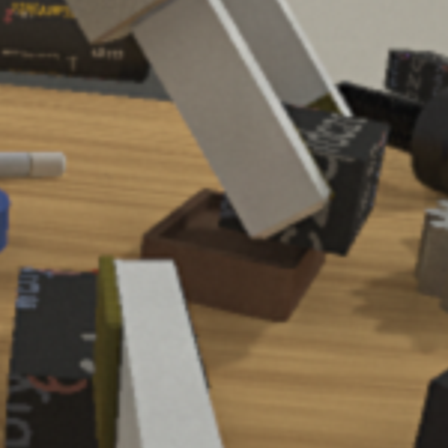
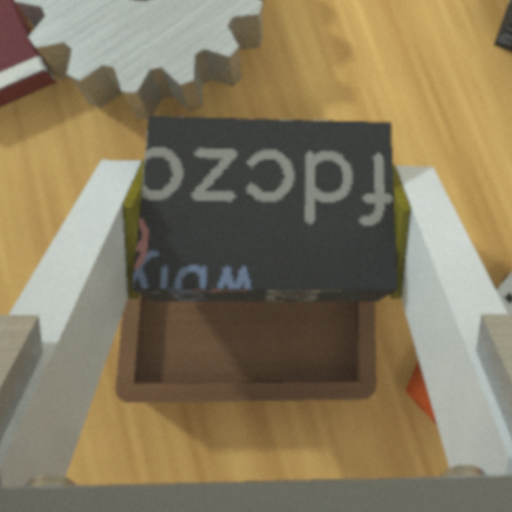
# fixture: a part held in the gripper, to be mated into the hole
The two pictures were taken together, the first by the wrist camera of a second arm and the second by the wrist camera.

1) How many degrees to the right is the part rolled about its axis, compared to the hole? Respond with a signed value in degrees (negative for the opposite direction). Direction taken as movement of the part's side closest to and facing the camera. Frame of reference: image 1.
0
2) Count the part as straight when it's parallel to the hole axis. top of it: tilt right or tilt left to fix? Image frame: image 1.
left
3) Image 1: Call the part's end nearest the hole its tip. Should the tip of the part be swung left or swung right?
It should be swung right.
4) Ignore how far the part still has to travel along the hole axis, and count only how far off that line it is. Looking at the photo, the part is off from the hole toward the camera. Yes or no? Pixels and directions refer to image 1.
Yes
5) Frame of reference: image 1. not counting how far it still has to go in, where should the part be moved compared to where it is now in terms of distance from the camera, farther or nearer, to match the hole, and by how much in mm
farther, 6.1 mm
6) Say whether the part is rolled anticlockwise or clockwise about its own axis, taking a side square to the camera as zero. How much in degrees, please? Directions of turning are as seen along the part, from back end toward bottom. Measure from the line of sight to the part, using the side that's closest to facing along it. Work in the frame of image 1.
Clockwise, 9°
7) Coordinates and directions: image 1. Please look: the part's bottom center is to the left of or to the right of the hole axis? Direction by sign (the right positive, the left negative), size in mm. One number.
13.9
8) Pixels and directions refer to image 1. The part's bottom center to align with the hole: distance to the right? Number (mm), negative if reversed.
-13.9
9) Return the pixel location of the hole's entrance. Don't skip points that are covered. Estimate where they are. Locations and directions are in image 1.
x=243, y=224
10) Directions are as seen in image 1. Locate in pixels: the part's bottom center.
x=301, y=217
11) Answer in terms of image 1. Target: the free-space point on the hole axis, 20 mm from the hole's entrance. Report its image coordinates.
x=254, y=148
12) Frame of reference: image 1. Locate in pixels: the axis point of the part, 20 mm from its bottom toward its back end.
x=315, y=138
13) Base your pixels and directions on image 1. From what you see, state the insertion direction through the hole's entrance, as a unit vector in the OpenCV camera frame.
[-0.10, 0.96, 0.28]
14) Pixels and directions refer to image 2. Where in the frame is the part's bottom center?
x=269, y=225
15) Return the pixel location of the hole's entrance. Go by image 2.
x=251, y=302
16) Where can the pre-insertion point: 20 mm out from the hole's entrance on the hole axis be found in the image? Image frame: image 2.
x=248, y=296
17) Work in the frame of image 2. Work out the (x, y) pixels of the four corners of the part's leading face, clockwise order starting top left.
x=165, y=152, x=373, y=156, x=377, y=301, x=153, y=301
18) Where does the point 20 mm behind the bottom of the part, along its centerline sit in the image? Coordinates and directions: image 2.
x=269, y=203
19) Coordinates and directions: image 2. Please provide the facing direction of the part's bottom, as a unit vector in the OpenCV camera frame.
[-0.10, 0.34, 0.93]
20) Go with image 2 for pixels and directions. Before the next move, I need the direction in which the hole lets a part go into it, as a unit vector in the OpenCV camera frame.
[-0.09, 0.31, 0.94]
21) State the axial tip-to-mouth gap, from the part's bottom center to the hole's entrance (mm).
6.0 mm
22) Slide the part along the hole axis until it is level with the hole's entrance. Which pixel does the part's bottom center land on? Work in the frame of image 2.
x=269, y=230
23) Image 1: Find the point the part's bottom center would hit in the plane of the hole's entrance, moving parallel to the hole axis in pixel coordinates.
x=297, y=240
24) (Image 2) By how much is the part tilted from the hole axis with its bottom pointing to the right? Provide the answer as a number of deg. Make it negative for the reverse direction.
0
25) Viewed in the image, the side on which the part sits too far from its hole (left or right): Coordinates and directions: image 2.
Right
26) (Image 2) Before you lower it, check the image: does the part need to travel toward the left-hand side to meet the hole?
Yes
